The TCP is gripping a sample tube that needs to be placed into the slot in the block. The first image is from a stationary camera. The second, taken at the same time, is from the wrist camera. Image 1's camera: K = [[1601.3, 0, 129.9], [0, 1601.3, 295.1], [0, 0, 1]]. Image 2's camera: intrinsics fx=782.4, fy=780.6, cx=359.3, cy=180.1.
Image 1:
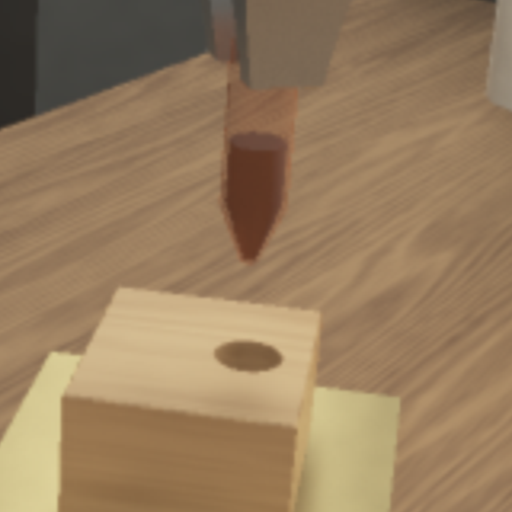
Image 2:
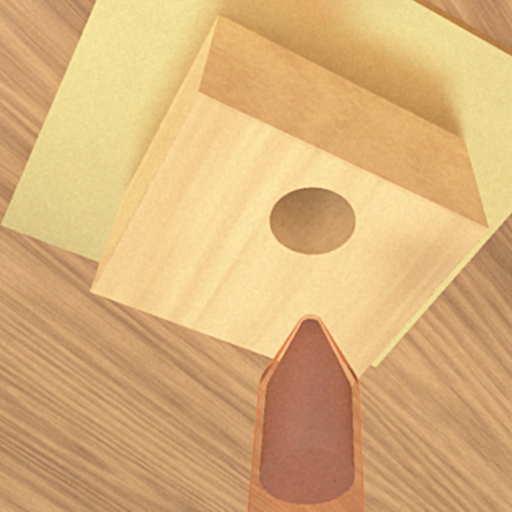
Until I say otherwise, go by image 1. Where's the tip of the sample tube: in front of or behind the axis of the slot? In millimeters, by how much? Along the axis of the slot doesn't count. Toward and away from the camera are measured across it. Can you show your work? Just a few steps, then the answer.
Image 1: leading end at [248, 261], slot at [248, 356]
Image 2: leading end at [310, 322], slot at [312, 222]
Let g be the gap along the axis, d the offset away from image 1's camera, and s the offset to the right in image 1
s ≈ -1.9 mm
In image 1 it looks 22.7 mm out along the axis: 0.9 g + 0.44 d = 22.7
In image 2 it looks -0.1 mm across the axis (right is positive): -0.92 d + 0.38 s = -0.1
Solving: g = 25.6 mm, d = -0.7 mm
Answer: 0.7 mm in front

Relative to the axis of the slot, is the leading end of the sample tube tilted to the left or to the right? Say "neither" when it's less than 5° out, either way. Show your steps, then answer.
Leading end at [248, 261]
30 mm back along its center line: [258, 143]
If it were straight, that would be at [258, 143]
The difference has a component of 0.1 px to the left
At about 4.29 px/mm, that's 0.1 / 4.29 = 0.0 mm
Its tail end leans asin(0.0 / 30) = 0° that way
Answer: neither

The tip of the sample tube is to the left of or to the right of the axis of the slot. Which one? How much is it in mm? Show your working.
Leading end at [248, 261], slot at [248, 356]
Gap along the axis ≈ 25.7 mm
Pushed straight in, it lands at [240, 356]
Its miss has a component of 7.5 px to the left
Scale that way ≈ 4.04 px/mm
Offset = 7.5 / 4.04 = 1.9 mm
Answer: 1.9 mm left
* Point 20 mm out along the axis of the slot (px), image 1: [254, 282]
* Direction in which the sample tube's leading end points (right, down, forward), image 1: [-0.04, 0.91, 0.41]
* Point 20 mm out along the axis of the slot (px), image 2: [311, 291]
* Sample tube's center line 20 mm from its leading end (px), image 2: [308, 416]
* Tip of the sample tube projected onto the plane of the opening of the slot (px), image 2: [312, 229]
